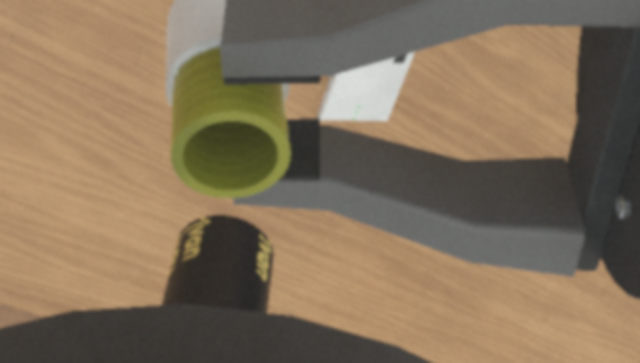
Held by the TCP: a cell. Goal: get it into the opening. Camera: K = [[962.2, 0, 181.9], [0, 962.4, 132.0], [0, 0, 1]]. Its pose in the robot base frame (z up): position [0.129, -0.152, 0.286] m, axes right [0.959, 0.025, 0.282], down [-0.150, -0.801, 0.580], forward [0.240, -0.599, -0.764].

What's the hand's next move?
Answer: Swing the cell's rear end 8° to the right and 7° away from the viewer, pivoting on its tip. Shift the cell 0.18 cm to the right. Then push it straight in.
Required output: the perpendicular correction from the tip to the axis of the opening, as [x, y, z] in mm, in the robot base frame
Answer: [1.8, -0.1, 0.5]
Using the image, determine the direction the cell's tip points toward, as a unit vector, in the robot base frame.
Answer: [0.43, -0.02, -0.90]
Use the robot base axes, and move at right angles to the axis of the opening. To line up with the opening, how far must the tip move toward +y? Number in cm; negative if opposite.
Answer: -0.01
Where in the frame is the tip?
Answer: (224,251)
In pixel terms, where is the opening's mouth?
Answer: (230,156)
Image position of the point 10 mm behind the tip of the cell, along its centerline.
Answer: (218,289)
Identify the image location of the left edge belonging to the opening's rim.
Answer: (182,158)
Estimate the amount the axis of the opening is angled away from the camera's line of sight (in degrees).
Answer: 44
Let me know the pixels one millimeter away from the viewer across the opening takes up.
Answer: 3.5
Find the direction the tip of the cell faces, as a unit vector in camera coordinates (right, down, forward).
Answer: [0.16, -0.57, 0.81]
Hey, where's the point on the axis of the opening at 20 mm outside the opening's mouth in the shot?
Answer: (233,229)
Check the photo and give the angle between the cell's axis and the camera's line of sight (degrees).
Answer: 43
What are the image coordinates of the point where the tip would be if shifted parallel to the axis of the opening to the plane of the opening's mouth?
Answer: (221,156)
